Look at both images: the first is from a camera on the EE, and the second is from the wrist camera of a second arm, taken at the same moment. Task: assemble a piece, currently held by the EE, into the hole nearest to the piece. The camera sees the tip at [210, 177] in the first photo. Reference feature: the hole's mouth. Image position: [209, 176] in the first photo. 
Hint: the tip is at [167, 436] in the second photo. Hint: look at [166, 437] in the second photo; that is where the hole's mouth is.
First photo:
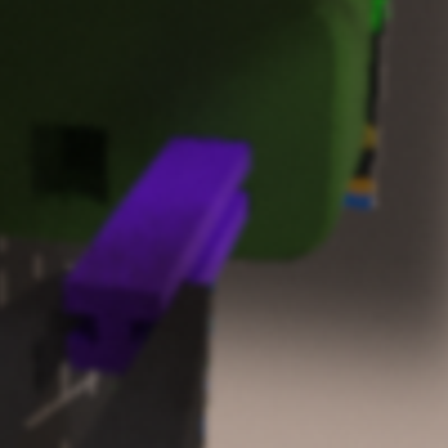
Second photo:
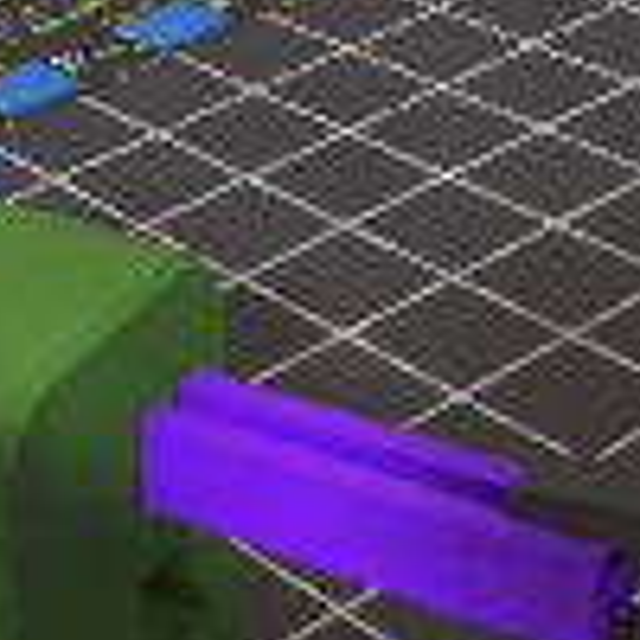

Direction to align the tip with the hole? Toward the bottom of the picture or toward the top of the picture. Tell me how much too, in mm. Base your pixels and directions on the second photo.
0.1 mm down
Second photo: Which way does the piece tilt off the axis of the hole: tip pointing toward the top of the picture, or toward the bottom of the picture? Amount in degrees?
0 deg
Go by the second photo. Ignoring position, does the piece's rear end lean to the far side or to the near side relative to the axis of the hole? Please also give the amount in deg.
0 deg
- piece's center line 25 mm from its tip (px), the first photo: [175, 232]
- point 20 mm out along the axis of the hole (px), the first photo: [182, 219]
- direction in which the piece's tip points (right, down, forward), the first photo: [0.05, -0.41, 0.91]
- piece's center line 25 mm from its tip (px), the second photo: [345, 493]
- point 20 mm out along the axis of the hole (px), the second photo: [306, 482]
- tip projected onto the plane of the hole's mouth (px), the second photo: [166, 436]
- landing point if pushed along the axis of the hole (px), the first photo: [210, 176]
